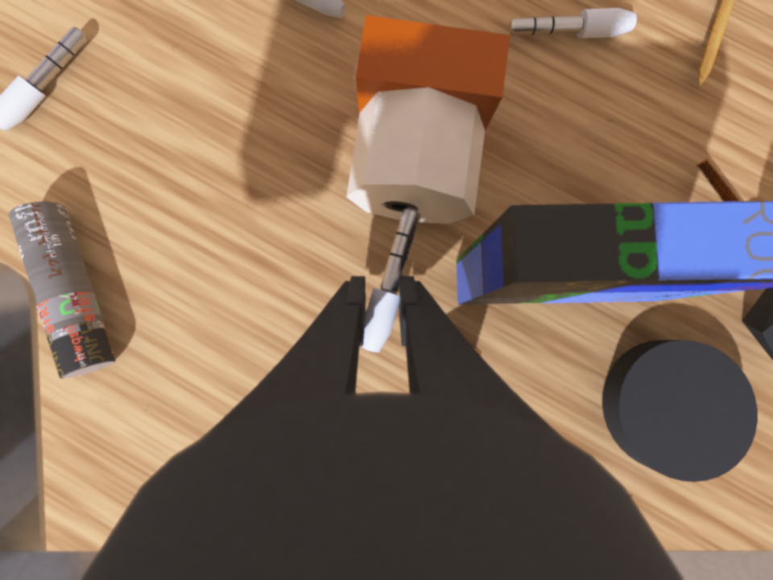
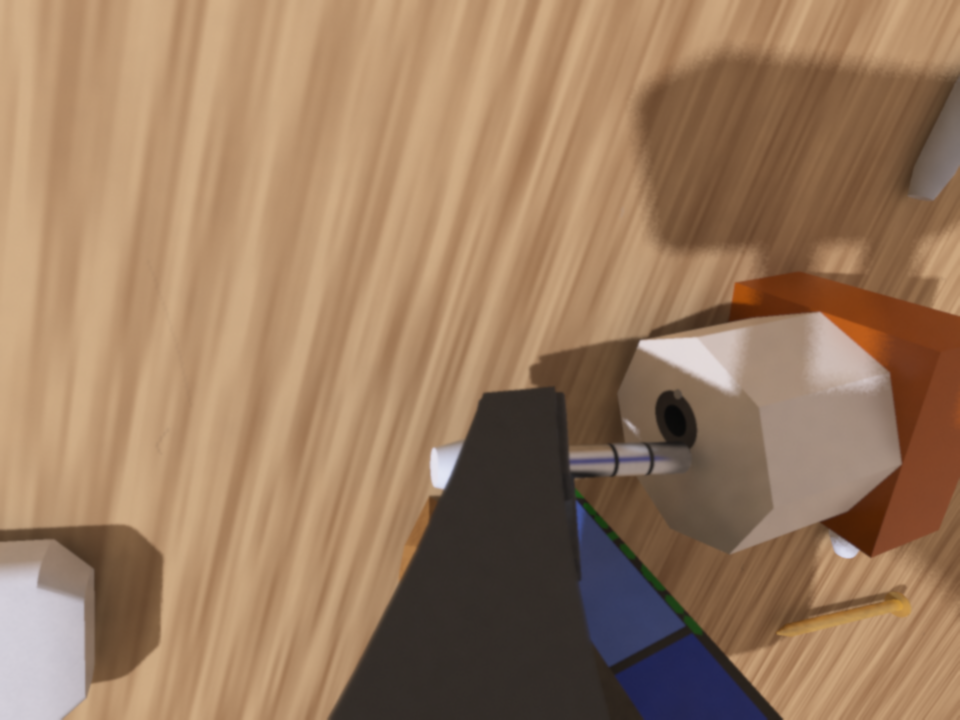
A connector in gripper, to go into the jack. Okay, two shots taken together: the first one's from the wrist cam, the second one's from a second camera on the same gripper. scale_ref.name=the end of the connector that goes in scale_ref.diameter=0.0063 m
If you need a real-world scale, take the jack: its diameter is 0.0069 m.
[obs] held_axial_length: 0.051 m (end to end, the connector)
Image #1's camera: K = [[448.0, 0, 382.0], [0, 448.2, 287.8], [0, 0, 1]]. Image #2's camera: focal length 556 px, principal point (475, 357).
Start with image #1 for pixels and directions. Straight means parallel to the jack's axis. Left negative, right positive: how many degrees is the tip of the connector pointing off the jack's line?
9°
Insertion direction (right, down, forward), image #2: [0.93, -0.18, 0.32]
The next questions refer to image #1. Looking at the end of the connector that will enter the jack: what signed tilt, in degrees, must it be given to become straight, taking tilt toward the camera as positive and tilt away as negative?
-7°
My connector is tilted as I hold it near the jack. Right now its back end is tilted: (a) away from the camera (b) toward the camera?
a
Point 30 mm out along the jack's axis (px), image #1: (388, 288)
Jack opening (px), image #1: (400, 206)
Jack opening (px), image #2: (675, 420)
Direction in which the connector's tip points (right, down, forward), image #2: [0.96, 0.01, 0.27]
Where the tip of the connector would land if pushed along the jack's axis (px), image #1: (413, 203)
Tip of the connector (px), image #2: (684, 457)
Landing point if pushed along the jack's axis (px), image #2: (693, 454)
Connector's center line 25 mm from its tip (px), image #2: (570, 461)
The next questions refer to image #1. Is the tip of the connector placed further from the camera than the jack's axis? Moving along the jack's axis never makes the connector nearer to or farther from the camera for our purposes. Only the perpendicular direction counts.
No
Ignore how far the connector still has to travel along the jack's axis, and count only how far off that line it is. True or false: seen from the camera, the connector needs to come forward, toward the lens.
False
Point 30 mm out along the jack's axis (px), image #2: (546, 454)
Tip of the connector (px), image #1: (412, 209)
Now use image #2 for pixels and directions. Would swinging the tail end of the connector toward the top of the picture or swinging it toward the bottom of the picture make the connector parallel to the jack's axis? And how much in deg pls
11° down
